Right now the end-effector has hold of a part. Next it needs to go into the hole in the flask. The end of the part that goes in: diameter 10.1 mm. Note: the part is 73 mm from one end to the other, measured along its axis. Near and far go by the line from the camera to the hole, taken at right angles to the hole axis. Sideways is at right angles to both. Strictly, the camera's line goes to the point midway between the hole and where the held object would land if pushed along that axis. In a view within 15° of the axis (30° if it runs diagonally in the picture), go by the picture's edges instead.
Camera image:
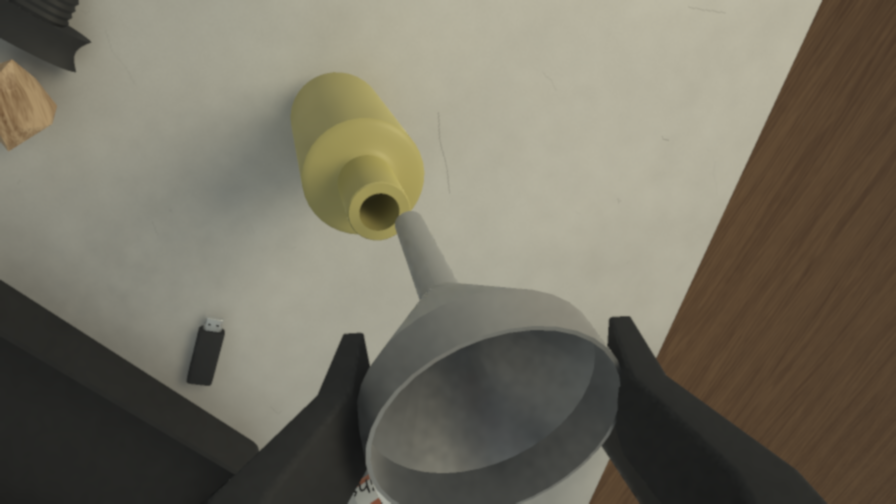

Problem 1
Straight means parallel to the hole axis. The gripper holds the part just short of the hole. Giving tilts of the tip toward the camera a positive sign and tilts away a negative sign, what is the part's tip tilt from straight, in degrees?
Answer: +6°
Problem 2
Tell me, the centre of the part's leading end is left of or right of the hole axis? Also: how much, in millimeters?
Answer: Right, 6.1 mm
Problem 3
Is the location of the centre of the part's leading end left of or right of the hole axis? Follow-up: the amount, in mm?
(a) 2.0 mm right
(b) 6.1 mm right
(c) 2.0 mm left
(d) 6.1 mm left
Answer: b
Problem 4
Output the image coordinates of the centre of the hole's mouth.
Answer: (379, 212)
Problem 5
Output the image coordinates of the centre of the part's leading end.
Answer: (409, 223)
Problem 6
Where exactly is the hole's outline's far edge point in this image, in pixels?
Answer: (387, 228)
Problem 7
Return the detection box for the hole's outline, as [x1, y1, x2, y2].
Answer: [359, 193, 399, 230]
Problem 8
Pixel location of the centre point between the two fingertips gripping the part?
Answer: (487, 364)
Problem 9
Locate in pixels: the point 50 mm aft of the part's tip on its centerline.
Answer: (462, 344)
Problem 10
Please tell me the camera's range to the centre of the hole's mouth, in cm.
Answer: 17.9 cm
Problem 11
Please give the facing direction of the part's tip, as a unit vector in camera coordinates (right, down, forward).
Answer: [-0.27, -0.54, 0.80]
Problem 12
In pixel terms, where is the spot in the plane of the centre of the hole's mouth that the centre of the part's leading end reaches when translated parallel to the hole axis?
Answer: (398, 204)
